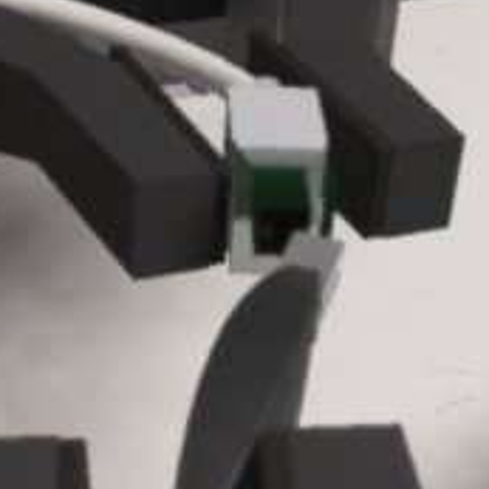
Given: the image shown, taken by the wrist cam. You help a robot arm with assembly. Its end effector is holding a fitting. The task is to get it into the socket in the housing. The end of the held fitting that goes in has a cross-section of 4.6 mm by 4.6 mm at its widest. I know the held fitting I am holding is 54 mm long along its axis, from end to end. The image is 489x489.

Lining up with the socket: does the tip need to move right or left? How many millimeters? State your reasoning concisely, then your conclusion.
Tip at (319, 254), socket at (282, 233)
Gap along the axis ≈ 5.3 mm
Pushed straight in, it lands at (314, 224)
Its miss has a component of 32.3 px right
Scale that way ≈ 11.01 px/mm
Offset = 32.3 / 11.01 = 2.9 mm
Final answer: Left, 2.9 mm

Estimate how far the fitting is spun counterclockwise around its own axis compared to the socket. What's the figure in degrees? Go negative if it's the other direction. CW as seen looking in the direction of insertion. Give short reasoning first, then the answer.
Across its tip, its midline runs from (299, 249) to (339, 258)
Matched to the socket, that would run from (299, 250) to (339, 257)
So it's rolled about 2° clockwise
Final answer: -2

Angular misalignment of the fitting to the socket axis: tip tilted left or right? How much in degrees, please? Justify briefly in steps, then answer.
Tip at (319, 254)
30 mm back along its center line: (227, 460)
If it were straight, that would be at (357, 472)
The difference has a component of 126.9 px left
At about 14.21 px/mm, that's 126.9 / 14.21 = 8.9 mm
Its back end leans asin(8.9 / 30) = 17° that way, so its tip points right
Final answer: Right, 17°

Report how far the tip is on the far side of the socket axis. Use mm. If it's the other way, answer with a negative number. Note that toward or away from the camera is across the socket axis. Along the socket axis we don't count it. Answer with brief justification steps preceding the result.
Tip at (319, 254), socket at (282, 233)
Gap along the axis ≈ 5.3 mm
Pushed straight in, it lands at (314, 224)
Its miss has a component of 3.4 px to the near side
Scale that way ≈ 9.51 px/mm
Offset = 3.4 / 9.51 = 0.4 mm
Final answer: -0.4
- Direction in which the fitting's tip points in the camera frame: [0.31, -0.56, 0.77]
